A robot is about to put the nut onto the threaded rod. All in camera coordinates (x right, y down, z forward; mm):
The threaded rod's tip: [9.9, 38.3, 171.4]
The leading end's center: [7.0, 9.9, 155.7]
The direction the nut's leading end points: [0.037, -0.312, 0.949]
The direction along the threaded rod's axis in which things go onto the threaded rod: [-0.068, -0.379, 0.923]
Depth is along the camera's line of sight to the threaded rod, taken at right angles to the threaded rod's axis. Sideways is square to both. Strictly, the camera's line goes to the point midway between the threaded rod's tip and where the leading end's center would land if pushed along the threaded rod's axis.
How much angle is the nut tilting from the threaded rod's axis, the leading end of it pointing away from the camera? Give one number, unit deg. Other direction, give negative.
5

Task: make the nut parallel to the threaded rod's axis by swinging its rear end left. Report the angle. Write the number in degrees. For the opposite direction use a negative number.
-5

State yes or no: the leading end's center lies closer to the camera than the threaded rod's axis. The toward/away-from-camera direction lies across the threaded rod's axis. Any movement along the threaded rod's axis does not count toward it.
yes
